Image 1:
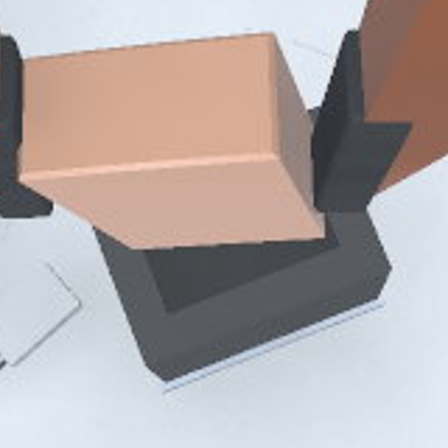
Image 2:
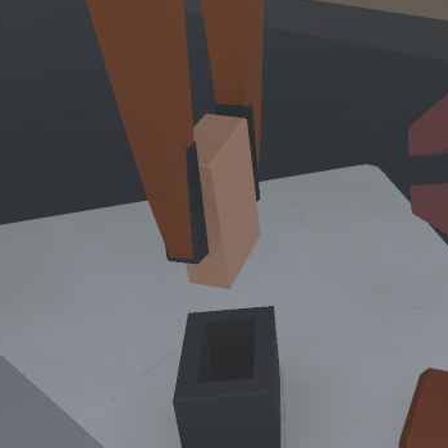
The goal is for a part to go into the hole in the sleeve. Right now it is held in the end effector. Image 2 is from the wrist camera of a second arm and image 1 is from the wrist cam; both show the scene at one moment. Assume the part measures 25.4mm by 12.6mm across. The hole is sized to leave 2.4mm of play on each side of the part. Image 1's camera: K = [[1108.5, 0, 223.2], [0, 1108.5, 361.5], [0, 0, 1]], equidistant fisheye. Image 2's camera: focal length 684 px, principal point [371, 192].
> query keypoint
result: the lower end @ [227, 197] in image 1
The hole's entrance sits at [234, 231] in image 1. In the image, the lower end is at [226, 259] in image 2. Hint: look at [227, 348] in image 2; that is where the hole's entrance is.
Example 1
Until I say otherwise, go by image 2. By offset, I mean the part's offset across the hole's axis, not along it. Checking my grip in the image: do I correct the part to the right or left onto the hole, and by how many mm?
Left, 3.3 mm

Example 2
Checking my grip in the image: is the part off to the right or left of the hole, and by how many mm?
Right, 3.3 mm

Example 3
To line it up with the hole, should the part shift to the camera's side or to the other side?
the other side

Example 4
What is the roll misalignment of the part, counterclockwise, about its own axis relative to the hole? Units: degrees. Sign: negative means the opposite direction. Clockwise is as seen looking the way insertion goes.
-20

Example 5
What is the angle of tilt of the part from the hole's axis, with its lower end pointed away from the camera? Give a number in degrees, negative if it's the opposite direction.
8

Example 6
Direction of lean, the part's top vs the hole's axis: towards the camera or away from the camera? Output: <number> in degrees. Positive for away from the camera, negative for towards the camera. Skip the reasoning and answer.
-8

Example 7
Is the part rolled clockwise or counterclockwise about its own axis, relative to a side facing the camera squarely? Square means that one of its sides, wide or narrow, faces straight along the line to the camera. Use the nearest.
Clockwise
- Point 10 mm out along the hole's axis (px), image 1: [231, 217]
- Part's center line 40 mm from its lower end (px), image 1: [151, 114]
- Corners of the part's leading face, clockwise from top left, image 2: [224, 232], [258, 237], [229, 289], [192, 283]
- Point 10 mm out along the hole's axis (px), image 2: [224, 324]
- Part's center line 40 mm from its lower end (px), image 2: [209, 148]
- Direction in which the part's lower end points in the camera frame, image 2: [0.00, 0.81, 0.58]
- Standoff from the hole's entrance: 35.5 mm
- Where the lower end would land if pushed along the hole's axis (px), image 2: [238, 349]
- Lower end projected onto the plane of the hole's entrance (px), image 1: [238, 252]
